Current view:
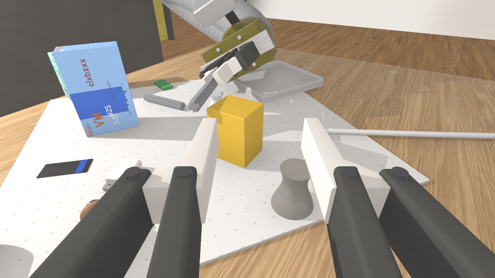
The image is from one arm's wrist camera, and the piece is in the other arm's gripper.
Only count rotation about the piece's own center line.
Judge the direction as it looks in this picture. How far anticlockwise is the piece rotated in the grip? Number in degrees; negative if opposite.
-18
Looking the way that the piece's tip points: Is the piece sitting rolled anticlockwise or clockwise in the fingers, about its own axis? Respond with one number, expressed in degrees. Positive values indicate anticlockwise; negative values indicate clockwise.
18
